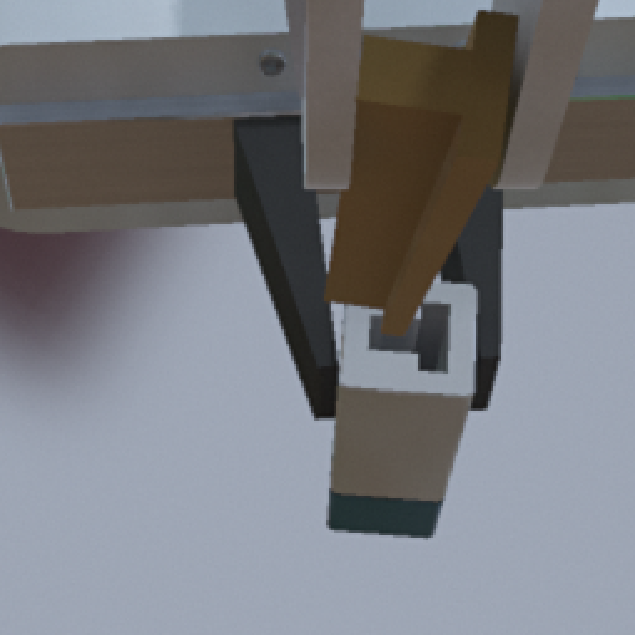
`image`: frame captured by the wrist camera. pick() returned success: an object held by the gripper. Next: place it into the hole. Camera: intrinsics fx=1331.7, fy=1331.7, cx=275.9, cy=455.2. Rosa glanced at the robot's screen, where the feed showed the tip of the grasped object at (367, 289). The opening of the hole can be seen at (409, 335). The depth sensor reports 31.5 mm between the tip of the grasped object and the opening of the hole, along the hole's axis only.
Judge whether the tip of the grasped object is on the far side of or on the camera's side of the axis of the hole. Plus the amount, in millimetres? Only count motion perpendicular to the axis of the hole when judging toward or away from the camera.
Camera's side, 13 mm

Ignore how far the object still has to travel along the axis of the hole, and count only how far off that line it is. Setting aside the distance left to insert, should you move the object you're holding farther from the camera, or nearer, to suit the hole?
Farther

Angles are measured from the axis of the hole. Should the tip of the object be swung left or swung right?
It should be swung right.

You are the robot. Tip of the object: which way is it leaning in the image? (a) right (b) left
b

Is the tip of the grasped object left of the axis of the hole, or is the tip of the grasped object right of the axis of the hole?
Left

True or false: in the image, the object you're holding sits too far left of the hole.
True

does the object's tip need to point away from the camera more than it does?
no

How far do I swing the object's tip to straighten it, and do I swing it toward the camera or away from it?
21.2°, toward the camera
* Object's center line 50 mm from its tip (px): (402, 179)
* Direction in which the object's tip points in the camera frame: [0.01, 0.07, 1.00]
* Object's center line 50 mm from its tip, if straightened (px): (400, 0)
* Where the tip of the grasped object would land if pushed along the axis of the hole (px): (355, 404)
